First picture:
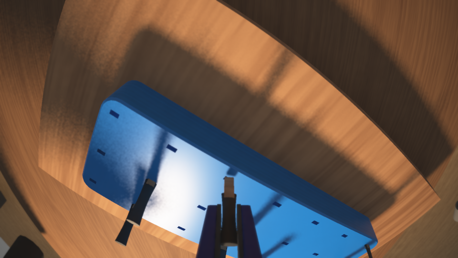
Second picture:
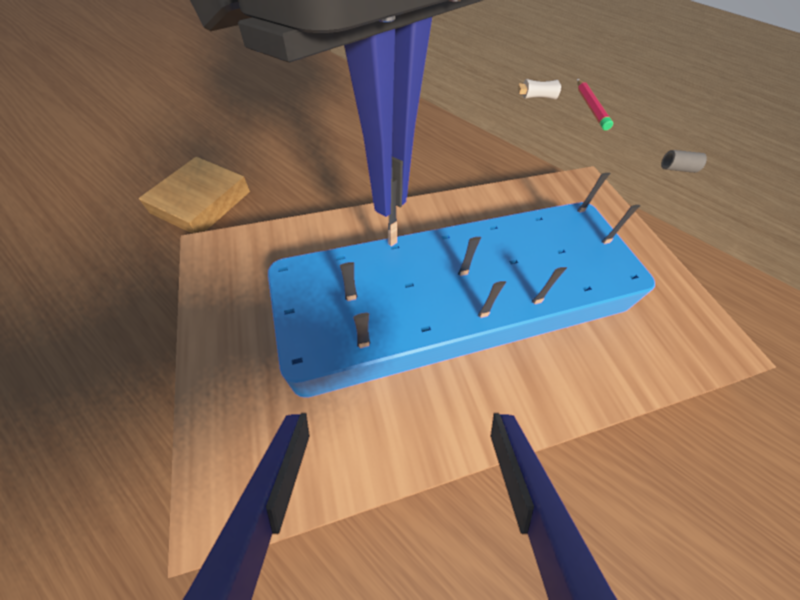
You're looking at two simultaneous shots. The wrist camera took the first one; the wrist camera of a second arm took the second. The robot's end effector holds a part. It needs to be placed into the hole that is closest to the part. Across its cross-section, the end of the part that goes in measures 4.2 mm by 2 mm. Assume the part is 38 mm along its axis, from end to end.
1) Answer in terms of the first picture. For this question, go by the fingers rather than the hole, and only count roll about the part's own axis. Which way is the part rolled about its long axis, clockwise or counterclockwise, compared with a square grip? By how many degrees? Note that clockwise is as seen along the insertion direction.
Unclear from this view: probably between 34° clockwise and 1° clockwise. A closer look or another angle would help.
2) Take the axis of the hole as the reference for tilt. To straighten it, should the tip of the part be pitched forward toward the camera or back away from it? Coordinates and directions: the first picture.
The tip should be pitched forward toward the camera.
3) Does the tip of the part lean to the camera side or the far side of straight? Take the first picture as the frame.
It leans to the far side, by 7°.
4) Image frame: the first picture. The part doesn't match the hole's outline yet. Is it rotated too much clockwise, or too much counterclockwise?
It's rotated too much counterclockwise.
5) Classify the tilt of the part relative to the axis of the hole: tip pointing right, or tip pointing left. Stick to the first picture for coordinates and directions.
left
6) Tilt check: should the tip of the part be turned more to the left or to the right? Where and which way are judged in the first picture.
right
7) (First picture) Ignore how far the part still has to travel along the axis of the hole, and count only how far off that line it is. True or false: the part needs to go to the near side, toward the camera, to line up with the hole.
False
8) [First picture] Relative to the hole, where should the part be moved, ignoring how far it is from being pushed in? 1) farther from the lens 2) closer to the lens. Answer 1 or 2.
1
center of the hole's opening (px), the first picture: (228, 179)
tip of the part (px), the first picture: (229, 178)
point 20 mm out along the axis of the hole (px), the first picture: (224, 212)
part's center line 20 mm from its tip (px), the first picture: (229, 208)
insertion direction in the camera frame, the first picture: [0.07, -0.51, 0.86]
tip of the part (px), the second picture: (392, 243)
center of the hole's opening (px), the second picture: (394, 247)
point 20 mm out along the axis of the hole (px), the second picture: (396, 220)
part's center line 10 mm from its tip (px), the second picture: (392, 229)
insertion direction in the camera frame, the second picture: [-0.05, 0.53, 0.85]
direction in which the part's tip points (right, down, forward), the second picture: [-0.01, 0.63, 0.77]
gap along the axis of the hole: 1 mm
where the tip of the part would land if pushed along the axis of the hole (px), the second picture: (392, 245)
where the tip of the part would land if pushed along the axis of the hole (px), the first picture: (229, 176)
